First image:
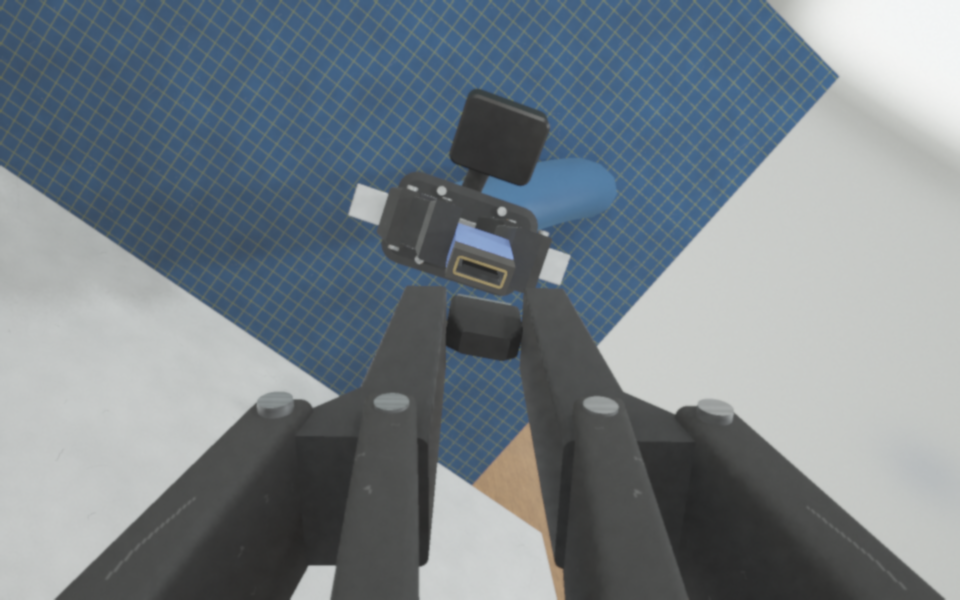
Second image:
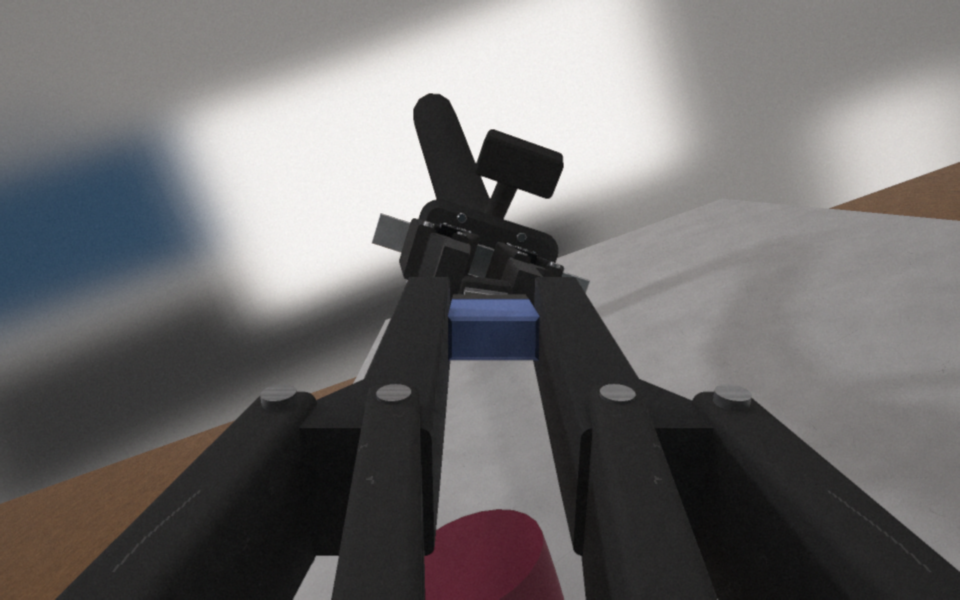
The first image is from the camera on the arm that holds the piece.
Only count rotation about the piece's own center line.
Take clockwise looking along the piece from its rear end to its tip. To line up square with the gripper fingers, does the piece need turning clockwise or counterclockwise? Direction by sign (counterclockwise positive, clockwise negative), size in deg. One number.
10
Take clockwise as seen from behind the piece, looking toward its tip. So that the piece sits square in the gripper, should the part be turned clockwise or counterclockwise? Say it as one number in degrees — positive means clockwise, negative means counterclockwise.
-10
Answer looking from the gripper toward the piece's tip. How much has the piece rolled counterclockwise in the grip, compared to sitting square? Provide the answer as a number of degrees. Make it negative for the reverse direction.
-10
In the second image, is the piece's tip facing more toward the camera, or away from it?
Toward
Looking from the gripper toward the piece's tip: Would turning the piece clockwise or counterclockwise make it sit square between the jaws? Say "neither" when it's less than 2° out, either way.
Counterclockwise
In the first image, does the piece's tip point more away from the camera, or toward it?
Away
